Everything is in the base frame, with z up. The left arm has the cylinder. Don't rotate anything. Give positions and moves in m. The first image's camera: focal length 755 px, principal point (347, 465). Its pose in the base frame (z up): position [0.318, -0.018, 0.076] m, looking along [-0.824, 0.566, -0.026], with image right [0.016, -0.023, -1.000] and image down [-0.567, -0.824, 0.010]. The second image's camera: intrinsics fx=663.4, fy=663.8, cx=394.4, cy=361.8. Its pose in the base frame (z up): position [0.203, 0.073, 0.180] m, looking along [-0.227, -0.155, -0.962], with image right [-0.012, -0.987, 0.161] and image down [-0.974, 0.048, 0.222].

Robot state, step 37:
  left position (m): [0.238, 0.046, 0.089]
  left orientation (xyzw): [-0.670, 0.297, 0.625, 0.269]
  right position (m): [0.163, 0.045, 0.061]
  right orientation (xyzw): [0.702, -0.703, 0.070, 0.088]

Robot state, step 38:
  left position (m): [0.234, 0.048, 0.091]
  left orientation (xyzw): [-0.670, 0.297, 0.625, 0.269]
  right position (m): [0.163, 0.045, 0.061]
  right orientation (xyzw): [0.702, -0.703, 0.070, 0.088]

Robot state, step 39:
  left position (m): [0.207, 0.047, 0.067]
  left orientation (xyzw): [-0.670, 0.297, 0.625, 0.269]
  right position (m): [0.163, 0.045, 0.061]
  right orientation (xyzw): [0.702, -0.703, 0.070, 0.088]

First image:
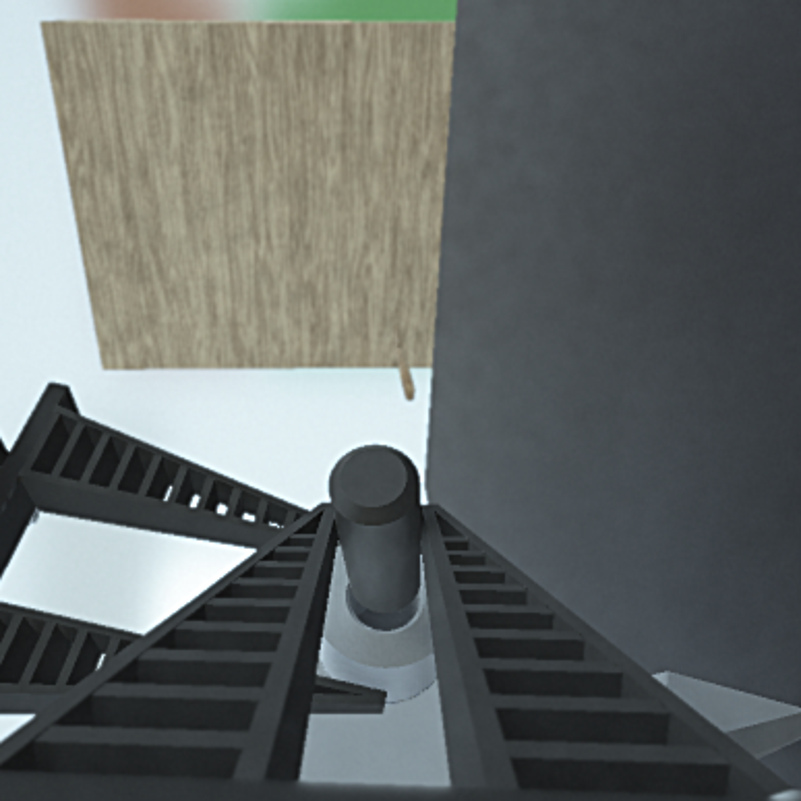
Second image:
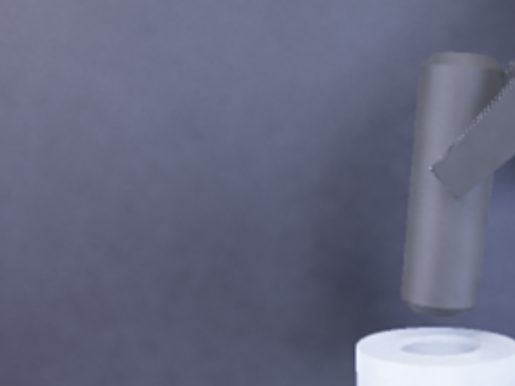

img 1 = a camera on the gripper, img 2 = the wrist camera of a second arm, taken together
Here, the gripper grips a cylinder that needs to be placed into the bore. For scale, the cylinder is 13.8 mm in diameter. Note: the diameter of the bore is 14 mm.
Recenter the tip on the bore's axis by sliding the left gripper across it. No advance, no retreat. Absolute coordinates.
[0.207, 0.047, 0.067]

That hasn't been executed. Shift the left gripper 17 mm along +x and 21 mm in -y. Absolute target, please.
[0.224, 0.026, 0.067]

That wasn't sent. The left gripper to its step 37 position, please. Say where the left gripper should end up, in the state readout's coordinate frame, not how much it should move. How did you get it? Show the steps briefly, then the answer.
Now at [0.207, 0.047, 0.067]
Move by [0.031, -0.001, 0.022]
x: 0.207 + 0.031 = 0.238
y: 0.047 - 0.001 = 0.046
z: 0.067 + 0.022 = 0.089
Answer: [0.238, 0.046, 0.089]

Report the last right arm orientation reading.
[0.702, -0.703, 0.070, 0.088]
